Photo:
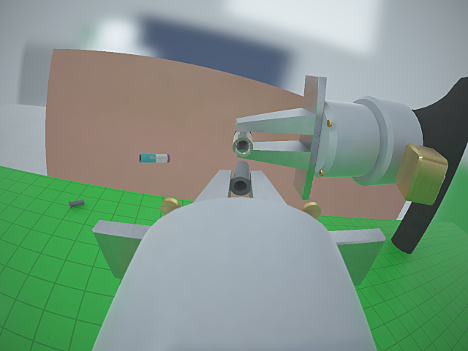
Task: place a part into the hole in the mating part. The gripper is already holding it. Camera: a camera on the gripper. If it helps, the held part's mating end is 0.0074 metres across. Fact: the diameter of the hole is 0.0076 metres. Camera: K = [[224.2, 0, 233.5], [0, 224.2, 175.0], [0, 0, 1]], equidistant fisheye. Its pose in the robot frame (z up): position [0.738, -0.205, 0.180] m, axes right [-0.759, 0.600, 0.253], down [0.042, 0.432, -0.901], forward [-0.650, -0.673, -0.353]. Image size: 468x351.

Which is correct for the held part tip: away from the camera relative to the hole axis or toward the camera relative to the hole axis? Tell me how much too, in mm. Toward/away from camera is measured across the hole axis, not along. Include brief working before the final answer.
Tip at [242, 166], hole at [242, 147]
Gap along the axis ≈ 16.1 mm
Pushed straight in, it lands at [242, 155]
Its miss has a component of 8.6 px away from the camera
Scale that way ≈ 1.56 px/mm
Offset = 8.6 / 1.56 = 5.5 mm
=> Away, 5.5 mm
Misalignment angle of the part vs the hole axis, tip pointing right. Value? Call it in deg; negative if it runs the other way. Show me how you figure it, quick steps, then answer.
Tip at [242, 166]
20 mm back along its center line: [240, 185]
If it were straight, that would be at [242, 184]
The difference has a component of 1.5 px left
At about 2.17 px/mm, that's 1.5 / 2.17 = 0.7 mm
Its rear end leans asin(0.7 / 20) = 2° that way, so its tip points right
=> 2
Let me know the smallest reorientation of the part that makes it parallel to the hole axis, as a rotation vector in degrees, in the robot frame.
[1, 0, 2]
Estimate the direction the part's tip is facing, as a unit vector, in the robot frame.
[-0.65, -0.75, 0.11]
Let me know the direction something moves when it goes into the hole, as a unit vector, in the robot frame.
[-0.63, -0.77, 0.10]
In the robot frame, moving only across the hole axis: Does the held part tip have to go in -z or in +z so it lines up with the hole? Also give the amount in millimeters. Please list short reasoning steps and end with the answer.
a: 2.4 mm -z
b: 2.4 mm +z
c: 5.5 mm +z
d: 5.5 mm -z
Move right ≈ 0.4 mm, along [-0.73, 0.63, 0.26]
Move away from the camera ≈ -5.6 mm, along [-0.27, 0.09, -0.96]
z: 0.4 × 0.26 + -5.6 × -0.96 = 5.5 mm
=> c
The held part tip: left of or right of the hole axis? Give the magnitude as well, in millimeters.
Left, 0.4 mm
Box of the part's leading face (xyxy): [235, 160, 249, 173]
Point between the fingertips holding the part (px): [240, 181]
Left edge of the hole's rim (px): [236, 147]
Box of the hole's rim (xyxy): [236, 141, 249, 153]
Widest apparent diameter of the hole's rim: 13 px
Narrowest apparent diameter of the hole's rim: 12 px
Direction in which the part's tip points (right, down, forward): [0.07, -0.45, 0.89]
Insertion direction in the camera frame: [0.03, -0.45, 0.89]
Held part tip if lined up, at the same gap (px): [242, 157]
